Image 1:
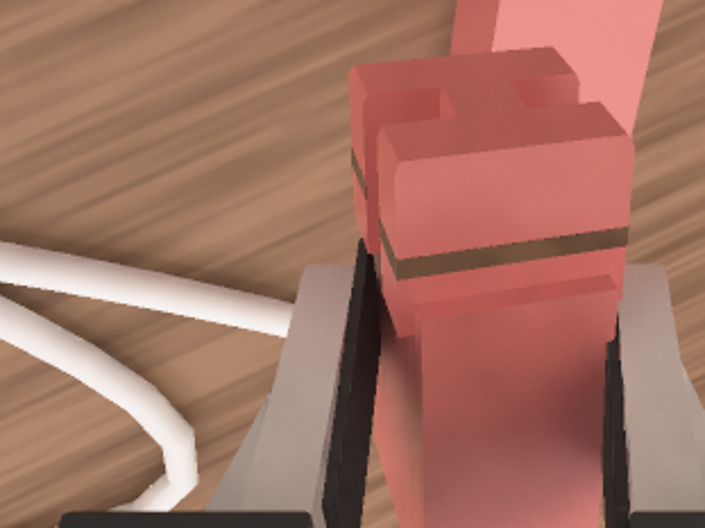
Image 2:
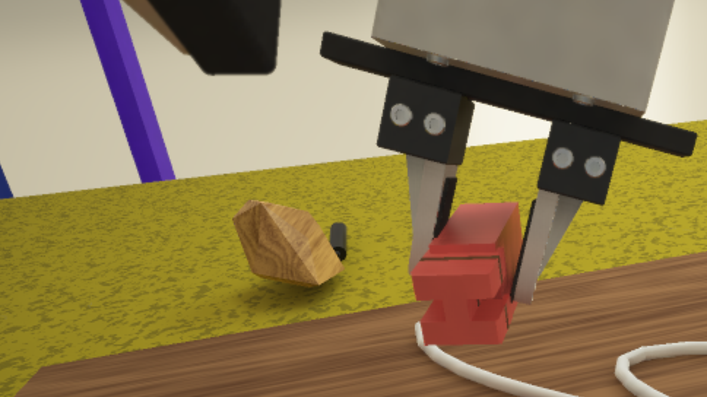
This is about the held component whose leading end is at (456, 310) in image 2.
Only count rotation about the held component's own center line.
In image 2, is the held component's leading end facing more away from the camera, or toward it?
toward
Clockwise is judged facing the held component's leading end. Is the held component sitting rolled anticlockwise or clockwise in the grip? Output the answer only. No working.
anticlockwise
